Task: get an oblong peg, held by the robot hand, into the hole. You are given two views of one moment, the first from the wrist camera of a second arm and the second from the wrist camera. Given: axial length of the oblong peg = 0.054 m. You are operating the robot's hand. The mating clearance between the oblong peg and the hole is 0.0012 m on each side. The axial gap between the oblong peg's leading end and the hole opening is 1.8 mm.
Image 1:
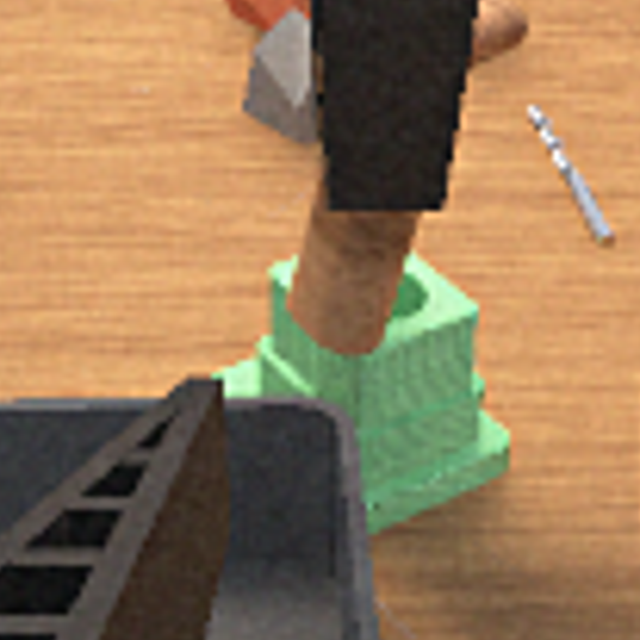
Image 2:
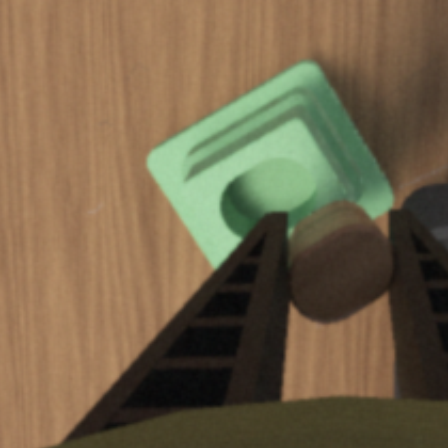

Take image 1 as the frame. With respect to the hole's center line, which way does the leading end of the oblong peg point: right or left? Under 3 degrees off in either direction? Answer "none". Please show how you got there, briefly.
Leading end at (333, 323)
20 mm back along its center line: (363, 219)
If it were straight, that would be at (335, 215)
The difference has a component of 27.6 px right
At about 6.7 px/mm, that's 27.6 / 6.7 = 4.1 mm
Its rear end leans asin(4.1 / 20) = 12° that way, so its leading end points left
=> left

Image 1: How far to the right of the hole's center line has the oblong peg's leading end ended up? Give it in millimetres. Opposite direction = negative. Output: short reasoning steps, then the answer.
Leading end at (333, 323), hole at (372, 287)
Gap along the axis ≈ 1.8 mm
Pushed straight in, it lands at (332, 333)
Its miss has a component of 38.3 px left
Scale that way ≈ 6.29 px/mm
Offset = 38.3 / 6.29 = 6.1 mm
=> -6.1

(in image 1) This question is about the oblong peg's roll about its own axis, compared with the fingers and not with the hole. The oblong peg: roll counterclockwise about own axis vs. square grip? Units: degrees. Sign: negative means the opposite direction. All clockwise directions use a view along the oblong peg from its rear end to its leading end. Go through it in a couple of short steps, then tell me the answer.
Across its leading end, its midline runs from (304, 330) to (360, 317)
Square in the fingers, that would run from (299, 319) to (366, 328)
So it's rolled about 31° counterclockwise
=> 31

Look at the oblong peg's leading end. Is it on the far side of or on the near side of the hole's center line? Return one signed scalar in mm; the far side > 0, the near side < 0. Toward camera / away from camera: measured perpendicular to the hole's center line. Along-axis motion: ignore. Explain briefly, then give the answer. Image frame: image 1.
Image 1: leading end at (333, 323), hole at (372, 287)
Image 2: leading end at (330, 237), hole at (268, 200)
Let g be the gap along the axis, d the offset away from image 1's camera, and s the offset to the right in image 1
s ≈ -6.1 mm
In image 1 it looks -6.0 mm out along the axis: 0.82 g + 0.57 d + 0.01 s = -6.0
In image 2 it looks 13.8 mm across the axis (right is positive): -0.99 d - 0.13 s = 13.8
Solving: g = 1.9 mm, d = -13.1 mm
=> -13.1
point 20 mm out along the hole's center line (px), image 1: (376, 181)
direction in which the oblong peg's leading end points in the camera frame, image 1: [-0.27, 0.78, 0.56]
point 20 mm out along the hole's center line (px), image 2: (261, 230)
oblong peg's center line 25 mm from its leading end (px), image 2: (335, 252)
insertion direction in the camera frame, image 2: [-0.03, -0.25, 0.97]
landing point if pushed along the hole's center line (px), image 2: (330, 234)
